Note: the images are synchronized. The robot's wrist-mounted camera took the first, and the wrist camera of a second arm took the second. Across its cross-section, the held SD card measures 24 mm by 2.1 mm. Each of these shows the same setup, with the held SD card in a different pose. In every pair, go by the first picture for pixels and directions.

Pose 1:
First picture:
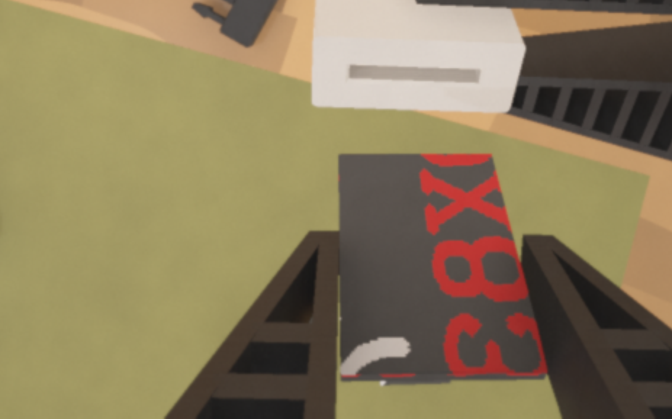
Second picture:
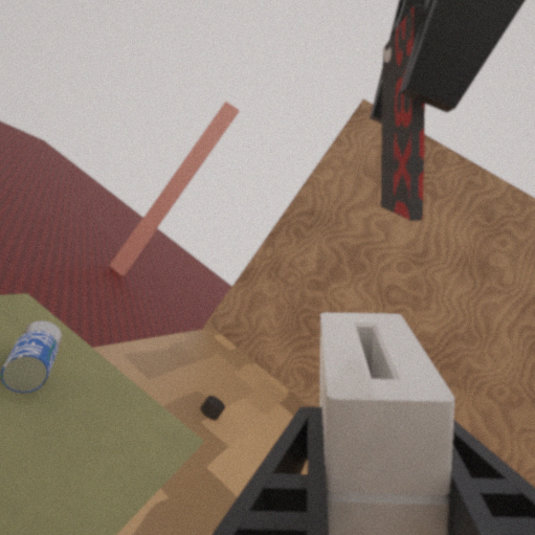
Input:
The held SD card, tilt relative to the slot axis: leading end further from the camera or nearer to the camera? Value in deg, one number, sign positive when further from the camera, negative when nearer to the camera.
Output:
-1
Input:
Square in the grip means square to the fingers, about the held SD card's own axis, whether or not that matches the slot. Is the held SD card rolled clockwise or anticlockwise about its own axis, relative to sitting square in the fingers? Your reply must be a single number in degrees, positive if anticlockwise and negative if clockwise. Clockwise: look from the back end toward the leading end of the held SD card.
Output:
0
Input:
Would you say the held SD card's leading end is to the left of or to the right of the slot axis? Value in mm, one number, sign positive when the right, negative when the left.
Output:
-1.9
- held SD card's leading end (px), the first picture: (414,157)
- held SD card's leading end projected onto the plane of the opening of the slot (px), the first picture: (403,58)

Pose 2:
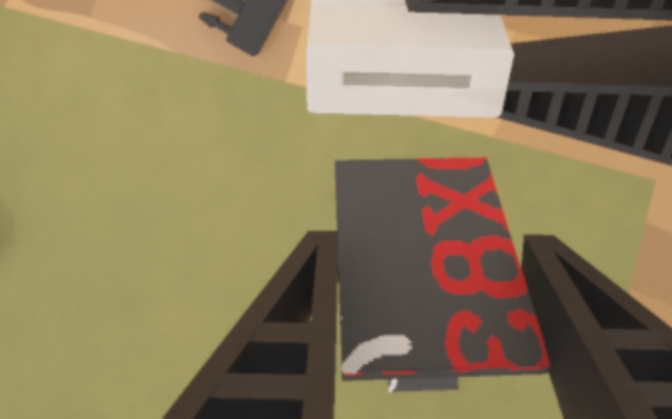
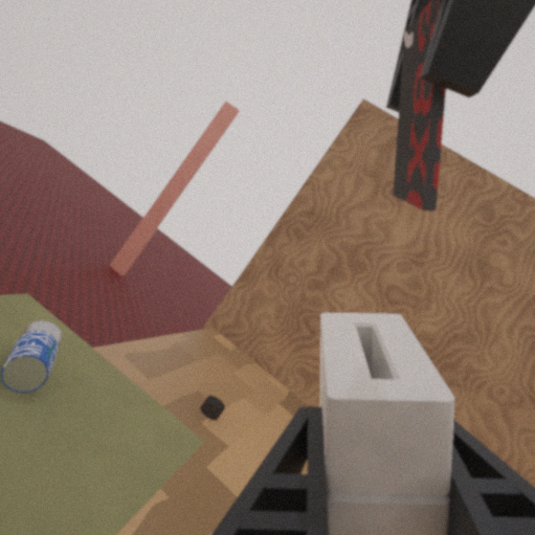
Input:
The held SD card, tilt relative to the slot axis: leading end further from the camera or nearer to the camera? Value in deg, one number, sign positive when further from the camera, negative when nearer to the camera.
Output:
1
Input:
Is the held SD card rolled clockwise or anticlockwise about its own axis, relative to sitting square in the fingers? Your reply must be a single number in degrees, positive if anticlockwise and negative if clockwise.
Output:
0
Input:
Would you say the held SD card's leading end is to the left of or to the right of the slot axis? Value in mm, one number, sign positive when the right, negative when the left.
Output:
-0.9
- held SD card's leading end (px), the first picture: (410,162)
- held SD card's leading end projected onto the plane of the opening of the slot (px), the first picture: (400,57)

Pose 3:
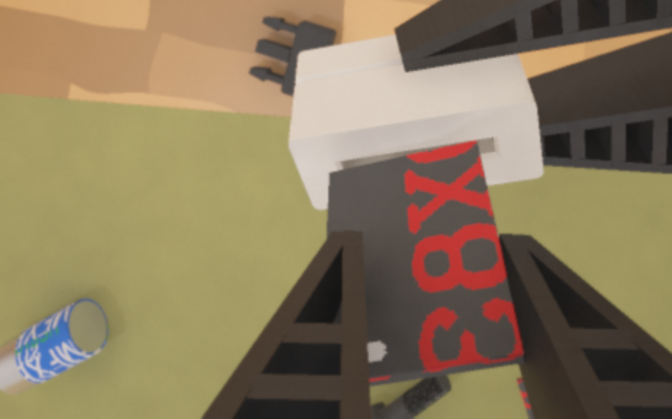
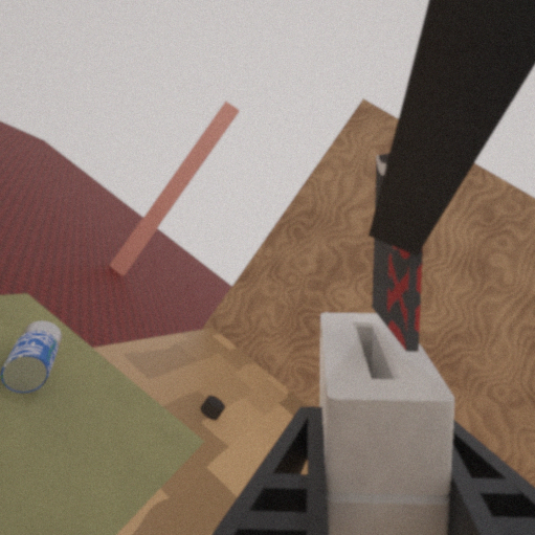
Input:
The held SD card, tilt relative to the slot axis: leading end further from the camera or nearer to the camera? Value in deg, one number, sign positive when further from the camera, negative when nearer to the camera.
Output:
0
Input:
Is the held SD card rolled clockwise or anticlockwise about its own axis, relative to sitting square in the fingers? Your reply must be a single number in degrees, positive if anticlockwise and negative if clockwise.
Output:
19
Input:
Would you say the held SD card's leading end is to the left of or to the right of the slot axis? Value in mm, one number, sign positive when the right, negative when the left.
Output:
-2.4
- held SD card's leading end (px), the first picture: (402,159)
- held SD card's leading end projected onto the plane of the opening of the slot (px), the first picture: (401,145)
